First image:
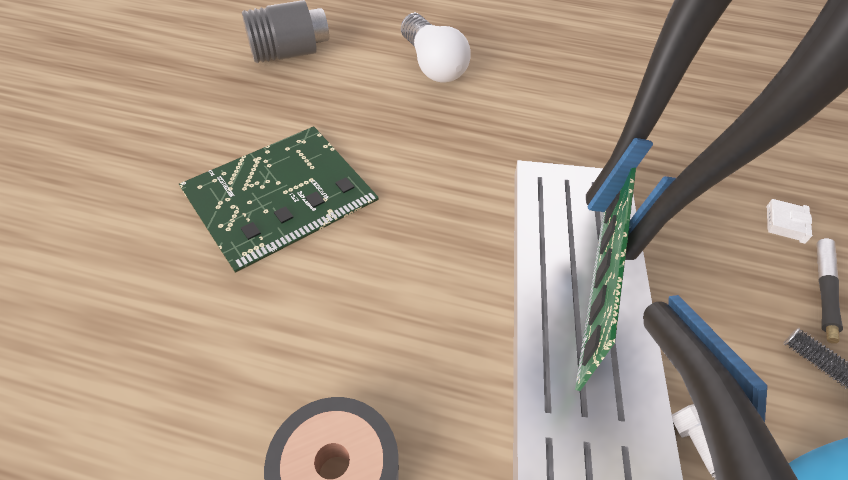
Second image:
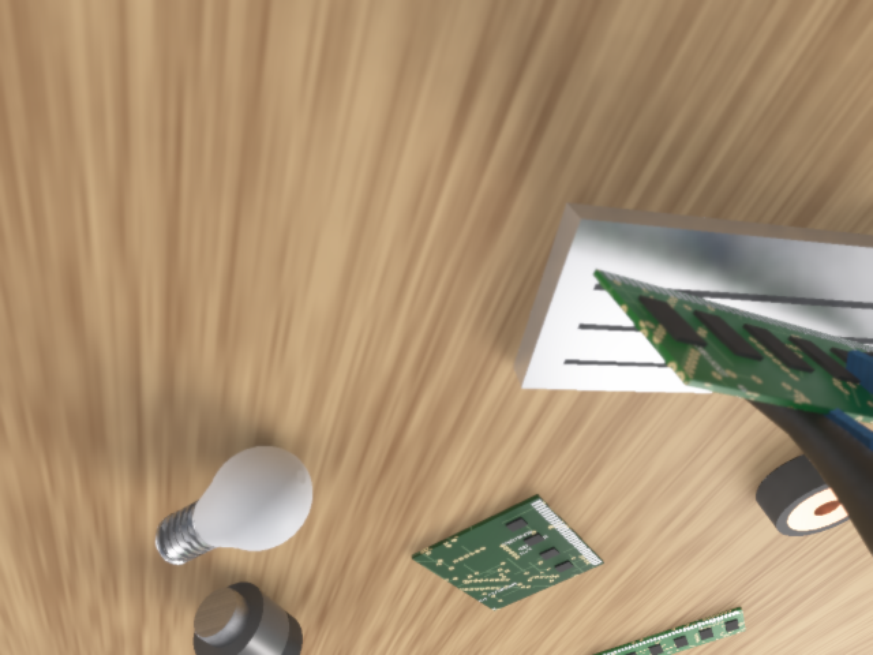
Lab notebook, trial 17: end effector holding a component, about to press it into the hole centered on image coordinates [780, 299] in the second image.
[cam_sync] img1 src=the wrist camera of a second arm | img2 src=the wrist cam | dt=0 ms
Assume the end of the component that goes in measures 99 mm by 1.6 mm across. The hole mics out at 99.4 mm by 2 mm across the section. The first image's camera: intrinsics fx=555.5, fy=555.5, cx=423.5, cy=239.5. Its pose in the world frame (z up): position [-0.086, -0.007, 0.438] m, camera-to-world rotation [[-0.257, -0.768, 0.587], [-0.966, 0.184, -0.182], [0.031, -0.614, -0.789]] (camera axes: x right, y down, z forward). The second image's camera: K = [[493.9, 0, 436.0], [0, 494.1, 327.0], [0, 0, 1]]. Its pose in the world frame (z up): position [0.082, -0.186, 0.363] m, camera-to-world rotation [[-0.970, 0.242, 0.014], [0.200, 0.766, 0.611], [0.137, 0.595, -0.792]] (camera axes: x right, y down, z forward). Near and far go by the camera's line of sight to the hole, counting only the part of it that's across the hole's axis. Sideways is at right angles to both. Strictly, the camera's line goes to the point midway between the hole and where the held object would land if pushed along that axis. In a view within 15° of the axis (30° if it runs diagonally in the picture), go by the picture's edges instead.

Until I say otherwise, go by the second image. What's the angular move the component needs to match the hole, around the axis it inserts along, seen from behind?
11.6 degrees counterclockwise
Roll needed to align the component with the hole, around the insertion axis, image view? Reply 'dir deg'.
ccw 11.6
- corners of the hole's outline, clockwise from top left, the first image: (591, 185), (596, 186), (624, 414), (617, 413)
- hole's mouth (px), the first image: (605, 283)
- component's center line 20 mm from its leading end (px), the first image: (615, 228)
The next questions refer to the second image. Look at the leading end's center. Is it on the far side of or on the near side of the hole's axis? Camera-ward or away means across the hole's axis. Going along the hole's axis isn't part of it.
near side
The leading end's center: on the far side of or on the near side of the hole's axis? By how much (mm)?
near side, 3.7 mm
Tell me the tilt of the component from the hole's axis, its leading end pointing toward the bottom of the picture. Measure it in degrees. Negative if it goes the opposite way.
1.3
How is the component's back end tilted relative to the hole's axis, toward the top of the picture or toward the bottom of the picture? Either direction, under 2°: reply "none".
none
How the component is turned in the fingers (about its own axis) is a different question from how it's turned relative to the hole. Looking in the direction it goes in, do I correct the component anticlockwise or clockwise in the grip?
anticlockwise
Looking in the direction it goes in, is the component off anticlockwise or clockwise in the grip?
clockwise
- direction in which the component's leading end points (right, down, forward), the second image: [-0.17, -0.59, 0.79]
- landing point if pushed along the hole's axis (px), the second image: (752, 309)
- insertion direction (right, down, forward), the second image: [-0.14, -0.60, 0.79]
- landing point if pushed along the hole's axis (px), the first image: (594, 268)
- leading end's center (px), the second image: (762, 318)
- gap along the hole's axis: 3.6 mm
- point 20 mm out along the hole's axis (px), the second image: (845, 351)
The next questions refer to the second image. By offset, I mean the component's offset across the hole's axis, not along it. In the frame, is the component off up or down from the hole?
down
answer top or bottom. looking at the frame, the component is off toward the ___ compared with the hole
bottom
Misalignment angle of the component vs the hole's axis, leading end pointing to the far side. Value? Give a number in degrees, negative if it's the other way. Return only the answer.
-1.3
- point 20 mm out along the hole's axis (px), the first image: (623, 249)
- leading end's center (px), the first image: (597, 262)
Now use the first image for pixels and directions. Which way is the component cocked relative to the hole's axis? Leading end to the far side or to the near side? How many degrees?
far side, 1.3°
